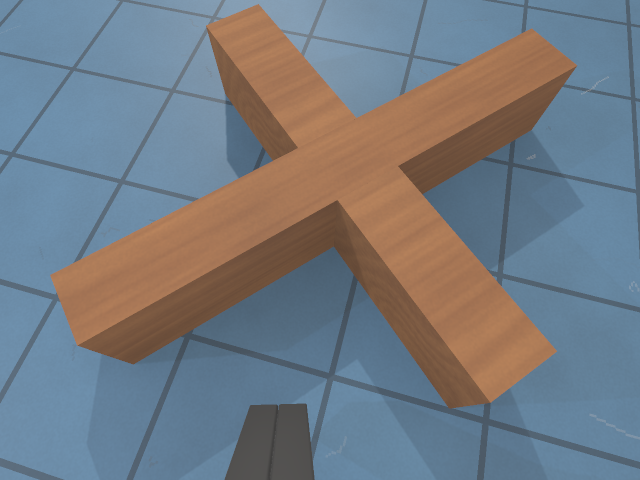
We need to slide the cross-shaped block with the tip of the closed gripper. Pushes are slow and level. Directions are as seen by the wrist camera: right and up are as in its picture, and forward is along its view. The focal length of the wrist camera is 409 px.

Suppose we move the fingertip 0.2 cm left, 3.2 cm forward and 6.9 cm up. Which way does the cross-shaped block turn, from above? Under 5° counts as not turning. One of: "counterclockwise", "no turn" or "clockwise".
clockwise
